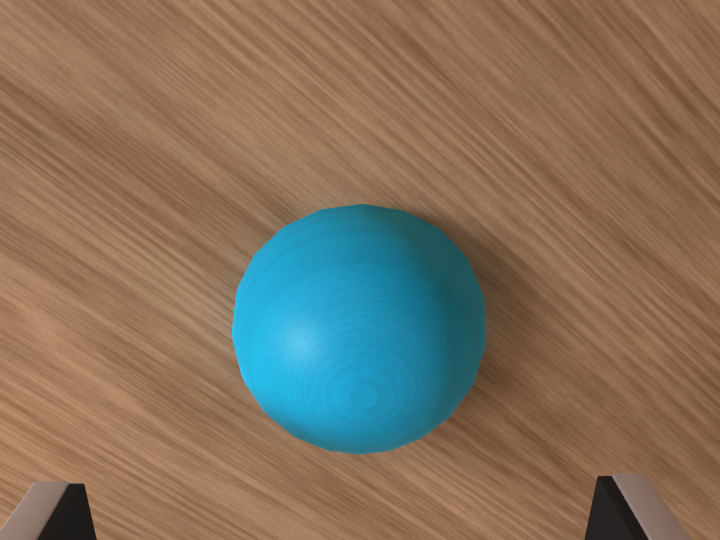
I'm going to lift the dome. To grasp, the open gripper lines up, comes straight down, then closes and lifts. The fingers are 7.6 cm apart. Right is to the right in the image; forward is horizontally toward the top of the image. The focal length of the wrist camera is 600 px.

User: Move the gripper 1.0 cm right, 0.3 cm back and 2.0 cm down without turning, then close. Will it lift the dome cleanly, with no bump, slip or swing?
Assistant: No
